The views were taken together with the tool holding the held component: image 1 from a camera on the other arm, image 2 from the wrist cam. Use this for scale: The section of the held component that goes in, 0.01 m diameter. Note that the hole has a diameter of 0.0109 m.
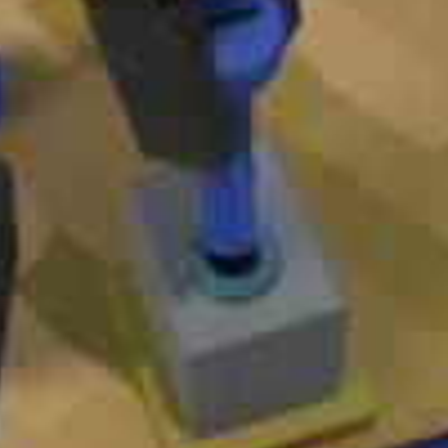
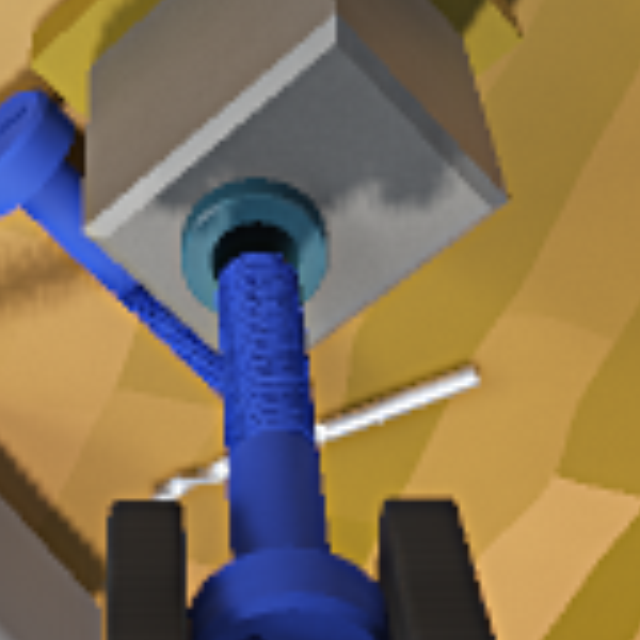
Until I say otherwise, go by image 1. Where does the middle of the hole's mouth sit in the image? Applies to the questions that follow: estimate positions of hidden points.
[234, 253]
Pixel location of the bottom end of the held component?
[228, 233]
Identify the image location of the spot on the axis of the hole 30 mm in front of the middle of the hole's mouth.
[230, 168]
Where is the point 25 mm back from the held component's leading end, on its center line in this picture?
[225, 160]
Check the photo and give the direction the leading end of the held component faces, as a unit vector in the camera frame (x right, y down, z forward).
[0.05, 0.50, 0.87]
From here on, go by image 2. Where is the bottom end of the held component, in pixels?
[258, 286]
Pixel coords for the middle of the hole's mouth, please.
[255, 261]
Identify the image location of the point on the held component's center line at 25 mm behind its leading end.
[269, 417]
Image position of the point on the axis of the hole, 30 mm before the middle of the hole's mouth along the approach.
[267, 414]
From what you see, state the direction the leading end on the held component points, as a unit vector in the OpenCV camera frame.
[0.00, -0.68, 0.74]
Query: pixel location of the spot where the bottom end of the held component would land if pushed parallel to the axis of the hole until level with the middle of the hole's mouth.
[255, 254]
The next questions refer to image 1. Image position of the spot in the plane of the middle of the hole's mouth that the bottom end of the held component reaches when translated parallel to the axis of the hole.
[229, 251]
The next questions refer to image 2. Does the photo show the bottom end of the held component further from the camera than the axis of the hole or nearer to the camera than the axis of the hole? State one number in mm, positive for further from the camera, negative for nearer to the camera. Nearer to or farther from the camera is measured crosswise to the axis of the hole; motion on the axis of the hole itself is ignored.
-0.9
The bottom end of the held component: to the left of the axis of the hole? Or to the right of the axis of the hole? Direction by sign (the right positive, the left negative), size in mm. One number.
0.1
